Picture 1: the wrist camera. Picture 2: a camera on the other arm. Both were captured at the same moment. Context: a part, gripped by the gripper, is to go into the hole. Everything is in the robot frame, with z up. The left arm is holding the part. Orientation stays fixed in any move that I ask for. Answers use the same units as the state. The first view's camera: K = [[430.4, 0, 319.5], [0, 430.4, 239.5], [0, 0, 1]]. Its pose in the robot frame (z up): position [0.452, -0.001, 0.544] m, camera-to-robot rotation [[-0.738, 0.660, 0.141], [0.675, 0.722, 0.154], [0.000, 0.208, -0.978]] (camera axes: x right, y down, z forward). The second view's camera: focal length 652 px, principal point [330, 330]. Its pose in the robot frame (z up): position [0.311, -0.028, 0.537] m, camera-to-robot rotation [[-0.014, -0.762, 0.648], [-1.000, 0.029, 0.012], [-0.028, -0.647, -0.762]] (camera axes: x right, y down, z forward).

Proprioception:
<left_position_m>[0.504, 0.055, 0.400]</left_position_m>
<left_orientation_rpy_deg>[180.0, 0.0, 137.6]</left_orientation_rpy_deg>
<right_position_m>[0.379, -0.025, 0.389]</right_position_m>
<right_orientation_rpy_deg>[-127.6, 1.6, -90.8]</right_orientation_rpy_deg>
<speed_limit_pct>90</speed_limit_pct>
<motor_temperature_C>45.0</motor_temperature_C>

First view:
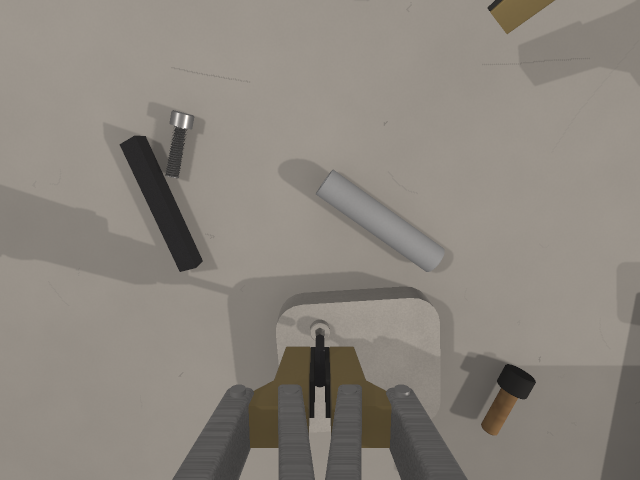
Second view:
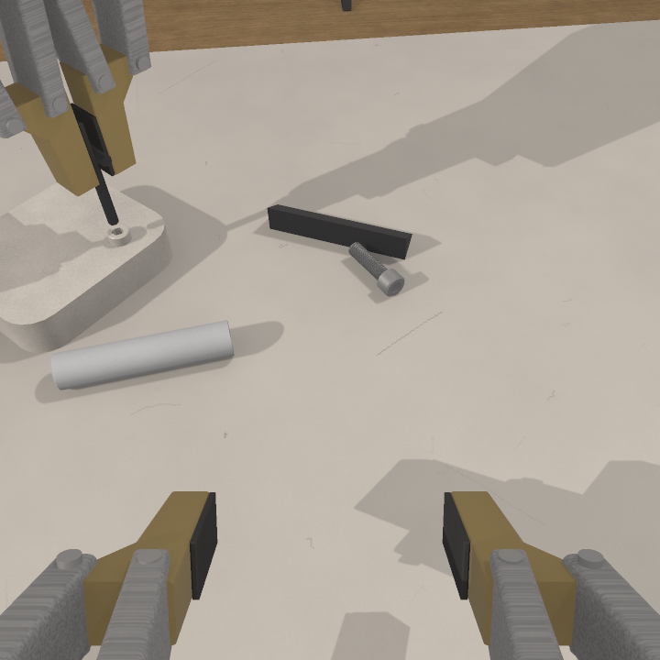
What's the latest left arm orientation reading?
[180.0, 0.0, 137.6]

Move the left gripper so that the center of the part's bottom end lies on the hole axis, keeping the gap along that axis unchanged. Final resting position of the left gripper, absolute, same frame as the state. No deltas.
[0.504, 0.054, 0.400]

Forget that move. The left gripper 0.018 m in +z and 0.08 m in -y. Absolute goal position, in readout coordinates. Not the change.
[0.504, -0.025, 0.418]
